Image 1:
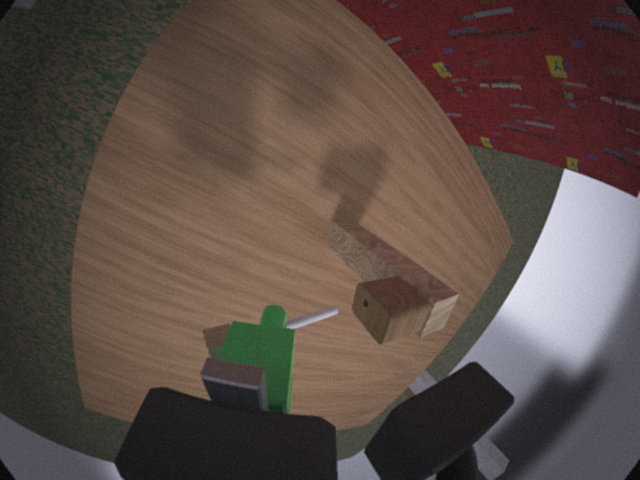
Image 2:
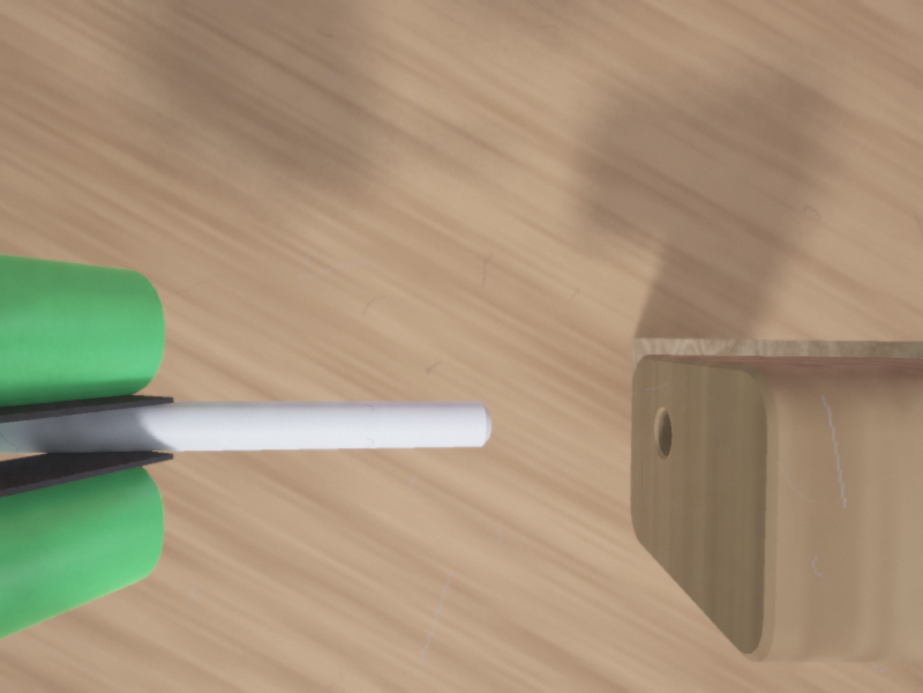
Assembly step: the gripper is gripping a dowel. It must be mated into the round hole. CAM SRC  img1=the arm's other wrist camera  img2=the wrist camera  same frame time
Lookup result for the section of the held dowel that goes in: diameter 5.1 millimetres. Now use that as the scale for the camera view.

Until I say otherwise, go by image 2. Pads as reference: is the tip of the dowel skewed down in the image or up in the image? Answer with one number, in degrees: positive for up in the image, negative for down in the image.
-1

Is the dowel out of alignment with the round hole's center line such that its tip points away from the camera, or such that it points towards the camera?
away

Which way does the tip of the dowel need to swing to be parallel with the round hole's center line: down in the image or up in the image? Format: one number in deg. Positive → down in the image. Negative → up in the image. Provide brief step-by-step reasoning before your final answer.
Tip at (487, 423)
30 mm back along its center line: (212, 425)
If it were straight, that would be at (226, 420)
The difference has a component of 5.0 px down in the image
At about 9.15 px/mm, that's 5.0 / 9.15 = 0.5 mm
Its back end leans asin(0.5 / 30) = 1° that way, so its tip points up in the image
So: 1
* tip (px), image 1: (336, 309)
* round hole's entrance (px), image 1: (365, 303)
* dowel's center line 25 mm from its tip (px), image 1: (298, 322)
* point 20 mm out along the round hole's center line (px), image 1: (336, 309)
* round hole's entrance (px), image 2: (662, 433)
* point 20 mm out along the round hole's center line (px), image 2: (493, 431)
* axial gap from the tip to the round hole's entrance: 20.8 mm
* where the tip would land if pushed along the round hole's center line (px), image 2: (666, 425)
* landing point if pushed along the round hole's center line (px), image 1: (366, 302)

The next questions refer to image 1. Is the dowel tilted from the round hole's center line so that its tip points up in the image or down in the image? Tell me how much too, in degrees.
7 degrees up

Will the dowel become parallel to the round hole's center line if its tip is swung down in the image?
yes
